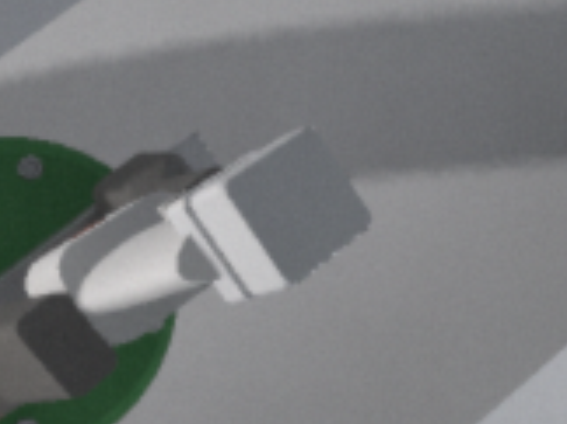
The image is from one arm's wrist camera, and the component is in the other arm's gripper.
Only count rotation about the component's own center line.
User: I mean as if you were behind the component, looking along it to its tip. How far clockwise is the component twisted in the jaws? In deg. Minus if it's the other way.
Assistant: -5
